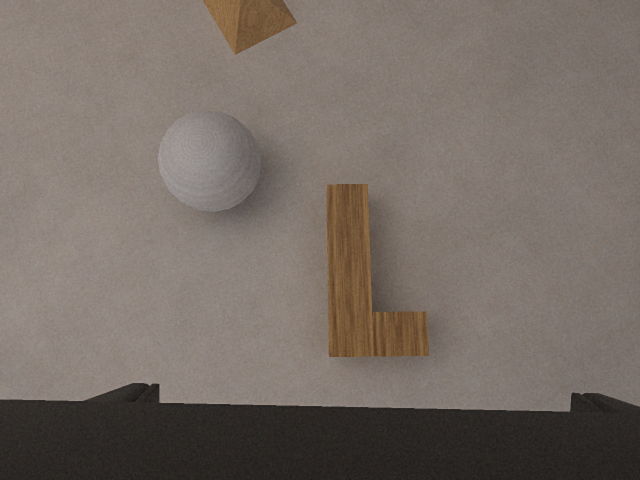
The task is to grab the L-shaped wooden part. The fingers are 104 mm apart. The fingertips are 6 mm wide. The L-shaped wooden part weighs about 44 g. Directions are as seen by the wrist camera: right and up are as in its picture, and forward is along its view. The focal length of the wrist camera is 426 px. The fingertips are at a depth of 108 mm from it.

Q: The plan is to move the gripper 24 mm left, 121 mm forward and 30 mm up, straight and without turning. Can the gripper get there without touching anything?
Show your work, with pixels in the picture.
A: Path of the gripper's tip: (364, 398) to (296, 258)
Height above the table: 148 mm to 34 mm
Nothing is in the way.
Answer: Yes.

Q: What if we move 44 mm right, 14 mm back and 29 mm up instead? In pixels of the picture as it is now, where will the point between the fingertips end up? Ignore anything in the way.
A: (571, 291)

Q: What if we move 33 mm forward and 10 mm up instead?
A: (354, 331)

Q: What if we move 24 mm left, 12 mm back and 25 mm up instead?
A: (262, 305)

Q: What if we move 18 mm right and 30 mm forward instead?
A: (410, 363)
